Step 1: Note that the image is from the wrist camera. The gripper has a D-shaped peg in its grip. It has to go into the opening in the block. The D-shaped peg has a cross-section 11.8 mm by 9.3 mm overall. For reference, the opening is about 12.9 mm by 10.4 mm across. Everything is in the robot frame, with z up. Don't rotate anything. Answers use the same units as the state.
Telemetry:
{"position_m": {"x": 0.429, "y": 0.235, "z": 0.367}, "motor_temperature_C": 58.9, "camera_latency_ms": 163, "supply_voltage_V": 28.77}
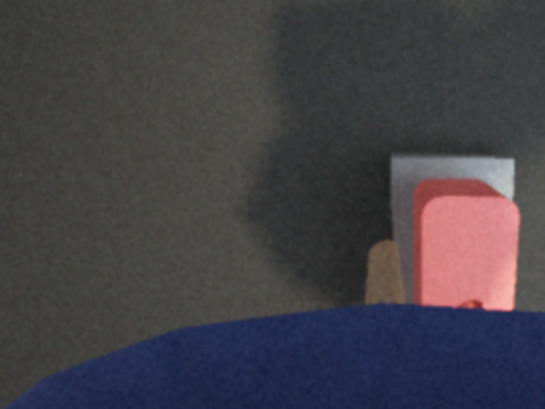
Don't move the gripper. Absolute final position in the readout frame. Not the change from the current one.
{"x": 0.429, "y": 0.235, "z": 0.367}
